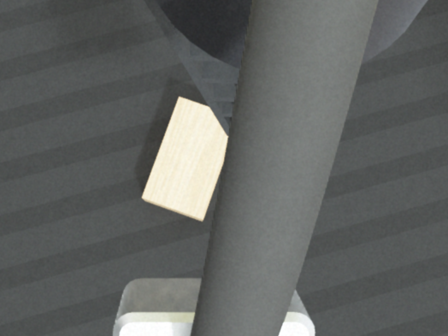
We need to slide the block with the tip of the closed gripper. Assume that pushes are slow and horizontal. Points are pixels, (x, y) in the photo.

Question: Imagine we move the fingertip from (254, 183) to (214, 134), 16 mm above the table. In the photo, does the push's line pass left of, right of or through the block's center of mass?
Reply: Right of it

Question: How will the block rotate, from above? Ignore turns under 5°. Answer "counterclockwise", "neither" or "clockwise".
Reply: counterclockwise
